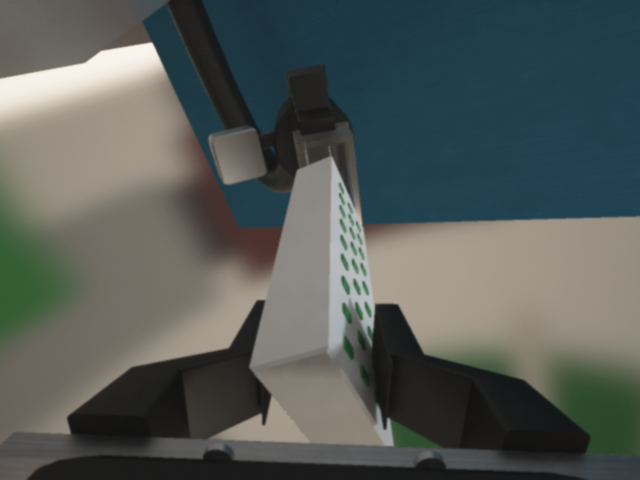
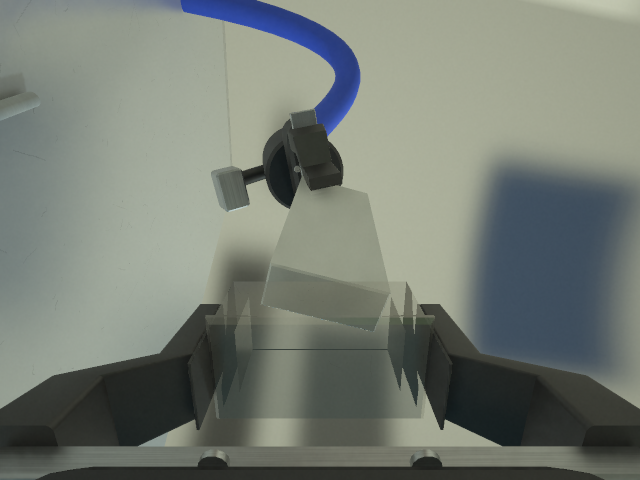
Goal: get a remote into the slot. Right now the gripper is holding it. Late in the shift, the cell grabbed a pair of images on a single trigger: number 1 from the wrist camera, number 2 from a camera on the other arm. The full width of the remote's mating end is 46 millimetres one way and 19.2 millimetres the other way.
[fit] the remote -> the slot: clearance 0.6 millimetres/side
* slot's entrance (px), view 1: (331, 189)
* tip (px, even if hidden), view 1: (331, 200)
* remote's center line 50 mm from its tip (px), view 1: (331, 252)
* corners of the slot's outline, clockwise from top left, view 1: (306, 151), (344, 144), (354, 222), (320, 228)
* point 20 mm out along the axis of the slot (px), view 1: (336, 202)
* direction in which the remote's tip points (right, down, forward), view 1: [0.03, -0.53, 0.85]
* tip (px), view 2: (324, 299)
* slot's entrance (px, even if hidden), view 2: (319, 321)
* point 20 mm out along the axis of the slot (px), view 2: (319, 294)
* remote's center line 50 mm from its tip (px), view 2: (328, 242)
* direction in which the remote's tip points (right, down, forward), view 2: [-0.05, 0.43, -0.90]
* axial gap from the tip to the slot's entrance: 12.2 mm
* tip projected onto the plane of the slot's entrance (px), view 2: (324, 316)
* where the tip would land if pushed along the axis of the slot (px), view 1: (329, 192)

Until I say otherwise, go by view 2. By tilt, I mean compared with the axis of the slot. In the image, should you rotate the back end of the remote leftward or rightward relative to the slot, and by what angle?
Leftward, 3°

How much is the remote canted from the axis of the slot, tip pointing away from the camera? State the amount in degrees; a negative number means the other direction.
+7

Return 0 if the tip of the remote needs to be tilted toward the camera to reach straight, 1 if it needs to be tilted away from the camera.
0

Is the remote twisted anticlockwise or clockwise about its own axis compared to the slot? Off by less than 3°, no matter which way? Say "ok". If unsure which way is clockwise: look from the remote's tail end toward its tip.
anticlockwise

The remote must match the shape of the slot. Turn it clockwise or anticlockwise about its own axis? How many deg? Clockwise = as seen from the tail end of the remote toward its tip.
clockwise, 15°

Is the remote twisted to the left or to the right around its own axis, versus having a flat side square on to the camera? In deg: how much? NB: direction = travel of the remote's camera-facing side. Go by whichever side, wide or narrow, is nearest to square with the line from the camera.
right, 12°

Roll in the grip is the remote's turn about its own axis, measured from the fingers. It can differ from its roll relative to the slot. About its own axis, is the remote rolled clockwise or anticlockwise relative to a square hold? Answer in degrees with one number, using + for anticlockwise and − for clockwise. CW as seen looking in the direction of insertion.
+24

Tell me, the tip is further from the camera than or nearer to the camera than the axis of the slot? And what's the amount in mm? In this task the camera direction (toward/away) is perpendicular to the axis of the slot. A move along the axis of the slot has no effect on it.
nearer, 1.7 mm

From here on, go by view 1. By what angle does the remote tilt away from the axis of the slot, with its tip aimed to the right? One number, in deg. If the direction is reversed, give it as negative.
+7

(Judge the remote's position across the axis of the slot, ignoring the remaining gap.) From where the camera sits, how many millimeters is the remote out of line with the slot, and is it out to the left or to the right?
1.9 mm, to the left
